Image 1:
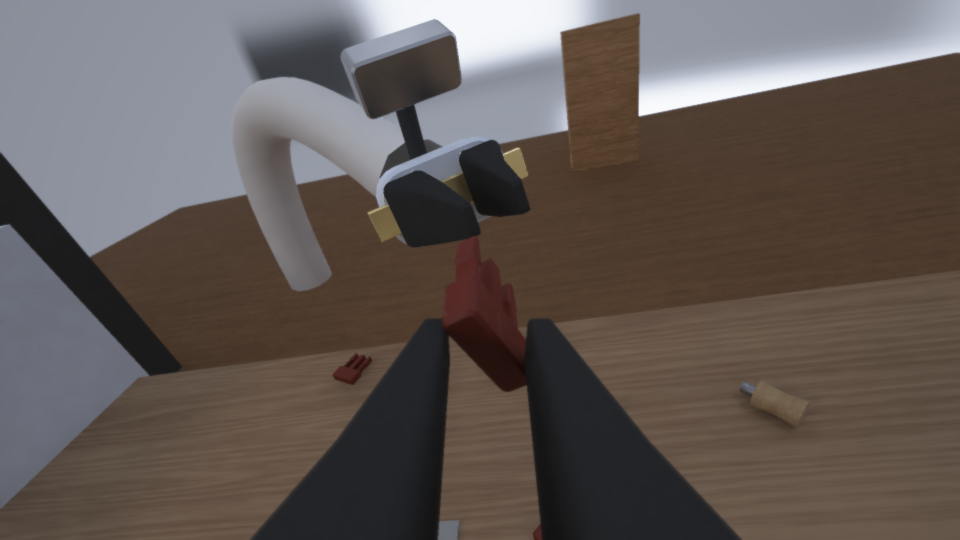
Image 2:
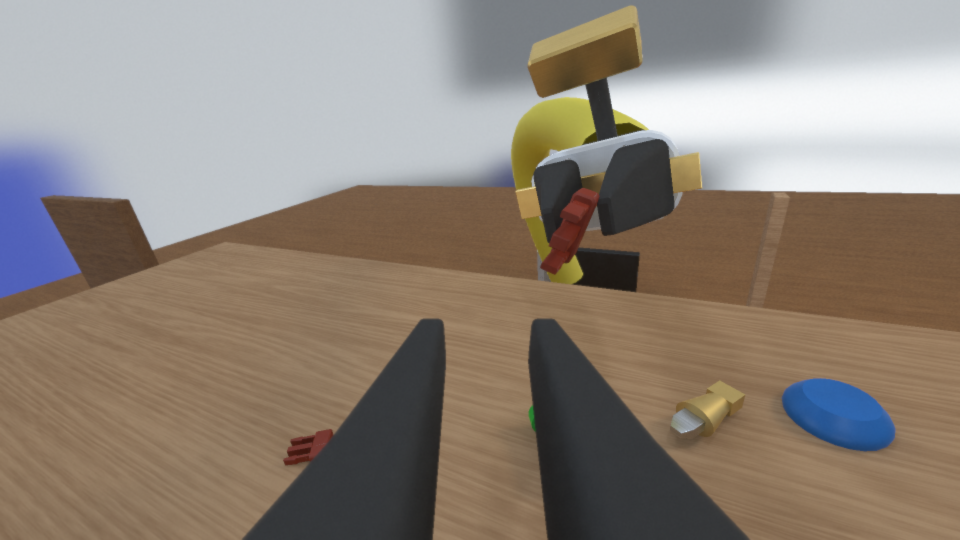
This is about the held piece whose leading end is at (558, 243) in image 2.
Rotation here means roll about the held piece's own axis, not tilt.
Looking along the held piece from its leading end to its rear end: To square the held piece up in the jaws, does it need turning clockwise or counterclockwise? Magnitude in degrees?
counterclockwise, 31°
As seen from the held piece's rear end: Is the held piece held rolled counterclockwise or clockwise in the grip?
counterclockwise
